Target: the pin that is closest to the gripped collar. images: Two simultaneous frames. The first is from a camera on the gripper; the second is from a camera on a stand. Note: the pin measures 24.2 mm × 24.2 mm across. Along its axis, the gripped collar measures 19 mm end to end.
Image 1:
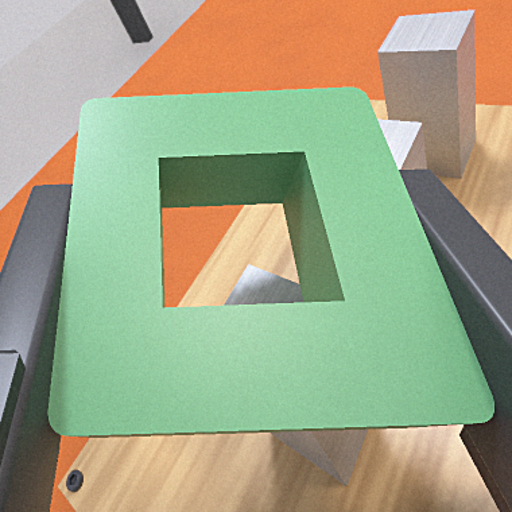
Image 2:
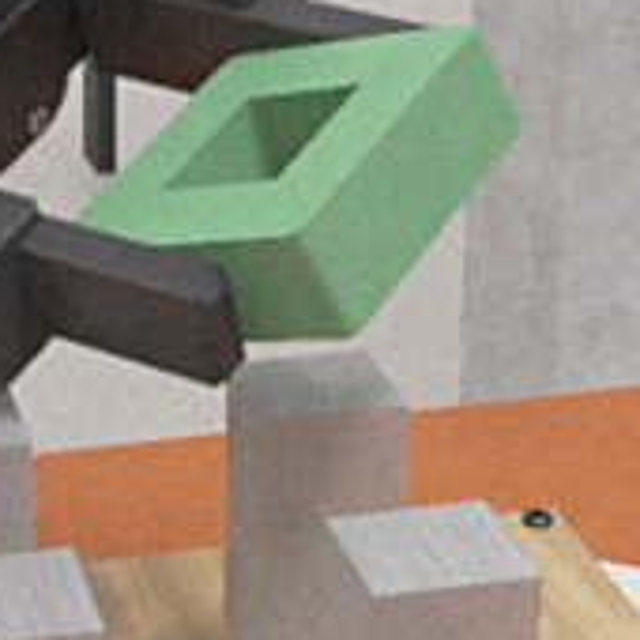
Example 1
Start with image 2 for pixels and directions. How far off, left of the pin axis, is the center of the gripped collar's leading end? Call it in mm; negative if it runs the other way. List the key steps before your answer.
Bottom at [314, 234], pin at [315, 383]
Gap along the axis ≈ 25.3 mm
Pushed straight on, it lands at [312, 381]
Its miss has a component of 2.6 px left
Scale that way ≈ 6.12 px/mm
Offset = 2.6 / 6.12 = 0.4 mm
Answer: 0.4

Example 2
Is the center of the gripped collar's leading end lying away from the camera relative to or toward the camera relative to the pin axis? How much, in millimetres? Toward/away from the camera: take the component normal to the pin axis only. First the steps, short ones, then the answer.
Image 2: bottom at [314, 234], pin at [315, 383]
Image 1: bottom at [229, 264], pin at [267, 323]
Let g be the gap along the axis, d the offset away from image 2's camera, and s the offset to the right in image 2
s ≈ -0.4 mm
In image 2 it looks 23.7 mm out along the axis: 0.92 g + 0.38 d = 23.7
In image 1 it looks -0.6 mm across the axis (right is positive): -0.96 d - 0.3 s = -0.6
Solving: g = 25.5 mm, d = 0.8 mm
Answer: away, 0.8 mm

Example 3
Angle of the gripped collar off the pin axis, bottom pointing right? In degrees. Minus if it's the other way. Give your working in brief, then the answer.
Bottom at [314, 234]
10 mm back along its center line: [287, 185]
If it were straight, that would be at [315, 175]
The difference has a component of 28.6 px left
At about 6.28 px/mm, that's 28.6 / 6.28 = 4.6 mm
Its upper end leans asin(4.6 / 10) = 27° that way, so its bottom points right
Answer: 27

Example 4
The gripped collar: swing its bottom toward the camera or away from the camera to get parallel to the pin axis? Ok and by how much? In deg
toward, 9°
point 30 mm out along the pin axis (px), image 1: [222, 246]
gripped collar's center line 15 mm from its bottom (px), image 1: [238, 232]
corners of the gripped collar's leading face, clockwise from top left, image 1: [97, 154], [333, 144], [425, 427], [77, 438]
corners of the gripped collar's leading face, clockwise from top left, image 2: [281, 147], [529, 121], [355, 340], [100, 348]
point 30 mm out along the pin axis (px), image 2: [318, 209]
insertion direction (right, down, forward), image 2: [-0.02, 0.96, 0.26]
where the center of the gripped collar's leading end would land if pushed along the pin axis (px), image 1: [266, 326]

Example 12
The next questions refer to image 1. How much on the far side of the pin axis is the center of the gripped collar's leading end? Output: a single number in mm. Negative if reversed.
-0.6

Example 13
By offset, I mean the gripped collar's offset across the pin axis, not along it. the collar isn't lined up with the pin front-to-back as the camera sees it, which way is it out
forward, toward the camera

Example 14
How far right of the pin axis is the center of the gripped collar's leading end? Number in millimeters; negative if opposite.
-0.6

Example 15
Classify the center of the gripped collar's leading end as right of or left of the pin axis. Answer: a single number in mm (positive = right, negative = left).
-0.6
